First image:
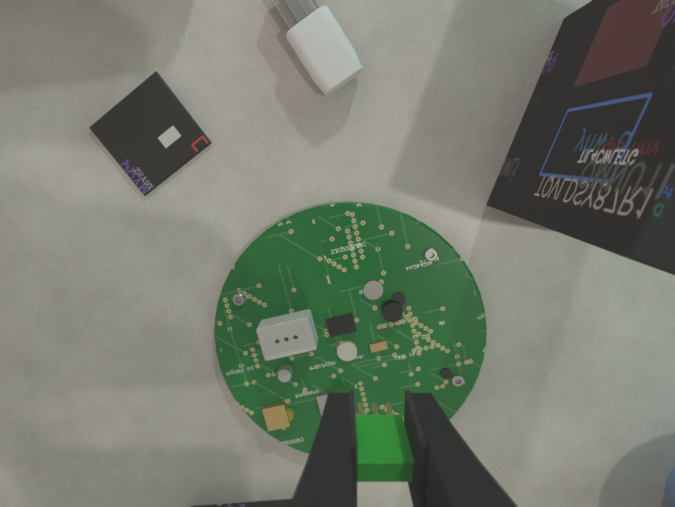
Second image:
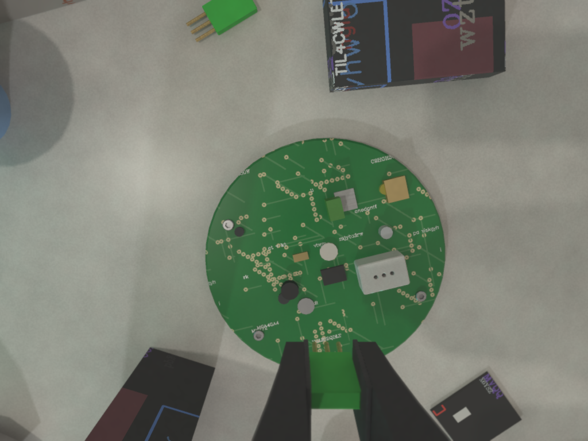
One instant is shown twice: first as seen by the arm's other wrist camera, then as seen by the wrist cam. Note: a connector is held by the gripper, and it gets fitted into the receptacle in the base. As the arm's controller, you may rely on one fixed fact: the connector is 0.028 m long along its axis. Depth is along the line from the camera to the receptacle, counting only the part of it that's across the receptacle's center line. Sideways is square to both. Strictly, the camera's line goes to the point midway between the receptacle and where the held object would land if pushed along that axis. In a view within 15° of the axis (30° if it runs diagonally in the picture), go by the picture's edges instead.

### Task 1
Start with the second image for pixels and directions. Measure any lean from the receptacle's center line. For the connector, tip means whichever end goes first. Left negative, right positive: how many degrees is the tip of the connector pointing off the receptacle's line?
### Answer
2°
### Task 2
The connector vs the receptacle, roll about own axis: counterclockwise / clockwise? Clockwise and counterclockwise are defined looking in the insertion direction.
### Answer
Clockwise
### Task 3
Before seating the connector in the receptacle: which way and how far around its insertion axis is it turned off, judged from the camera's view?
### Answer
clockwise 14°
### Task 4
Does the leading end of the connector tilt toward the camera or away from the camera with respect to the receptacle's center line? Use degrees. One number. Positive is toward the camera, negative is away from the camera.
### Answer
1
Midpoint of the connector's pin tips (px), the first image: (374, 404)
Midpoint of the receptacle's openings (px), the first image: (286, 339)
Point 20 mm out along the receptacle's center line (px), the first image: (278, 362)
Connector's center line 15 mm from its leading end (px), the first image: (379, 437)
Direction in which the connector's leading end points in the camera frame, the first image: [0.00, -0.18, 0.98]
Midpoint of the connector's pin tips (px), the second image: (326, 343)
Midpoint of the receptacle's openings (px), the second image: (384, 275)
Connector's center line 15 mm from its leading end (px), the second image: (330, 370)
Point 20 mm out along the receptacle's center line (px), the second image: (396, 290)
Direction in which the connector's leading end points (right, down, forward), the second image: [0.00, -0.18, 0.98]
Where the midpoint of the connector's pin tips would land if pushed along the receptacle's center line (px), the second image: (313, 286)
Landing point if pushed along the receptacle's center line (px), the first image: (366, 328)
